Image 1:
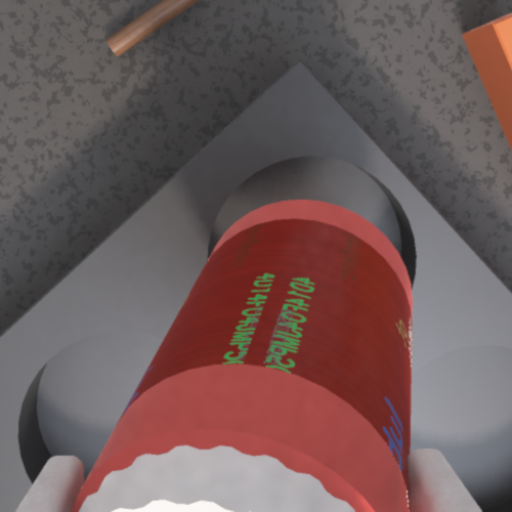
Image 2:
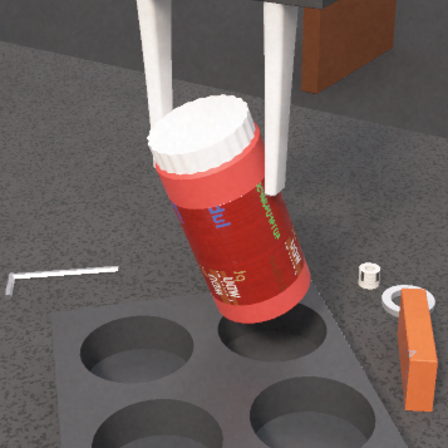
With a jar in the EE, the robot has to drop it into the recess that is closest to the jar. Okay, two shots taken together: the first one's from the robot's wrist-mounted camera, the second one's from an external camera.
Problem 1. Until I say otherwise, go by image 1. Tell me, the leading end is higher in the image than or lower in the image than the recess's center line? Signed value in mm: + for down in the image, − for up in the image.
4.2
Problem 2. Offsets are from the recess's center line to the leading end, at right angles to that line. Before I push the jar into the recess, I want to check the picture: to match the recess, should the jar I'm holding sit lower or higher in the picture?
higher
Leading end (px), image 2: [263, 290]
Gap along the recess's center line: 27.5 mm
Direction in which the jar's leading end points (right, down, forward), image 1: [0.19, -0.30, 0.93]
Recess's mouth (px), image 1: [311, 260]
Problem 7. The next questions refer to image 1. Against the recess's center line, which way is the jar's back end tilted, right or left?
Left
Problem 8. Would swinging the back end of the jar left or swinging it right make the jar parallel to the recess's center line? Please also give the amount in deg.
11.5 degrees right
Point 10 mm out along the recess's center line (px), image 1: [314, 266]
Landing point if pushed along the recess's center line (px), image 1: [300, 274]
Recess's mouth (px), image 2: [272, 328]
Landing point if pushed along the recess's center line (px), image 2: [263, 330]
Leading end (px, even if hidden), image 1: [307, 293]
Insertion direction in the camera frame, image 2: [0.00, 0.90, 0.44]
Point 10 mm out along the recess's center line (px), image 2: [272, 314]
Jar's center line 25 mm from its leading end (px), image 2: [250, 257]
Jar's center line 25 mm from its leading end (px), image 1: [294, 340]
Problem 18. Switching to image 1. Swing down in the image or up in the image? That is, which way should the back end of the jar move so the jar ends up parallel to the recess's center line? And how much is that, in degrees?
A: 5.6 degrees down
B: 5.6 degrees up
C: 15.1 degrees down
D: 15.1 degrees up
D
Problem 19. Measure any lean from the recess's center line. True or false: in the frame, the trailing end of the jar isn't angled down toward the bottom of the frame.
False
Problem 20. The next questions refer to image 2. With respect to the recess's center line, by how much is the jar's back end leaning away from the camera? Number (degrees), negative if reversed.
-8.3
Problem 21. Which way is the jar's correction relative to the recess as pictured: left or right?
Right
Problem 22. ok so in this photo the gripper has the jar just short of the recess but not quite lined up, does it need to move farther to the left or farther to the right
farther to the right
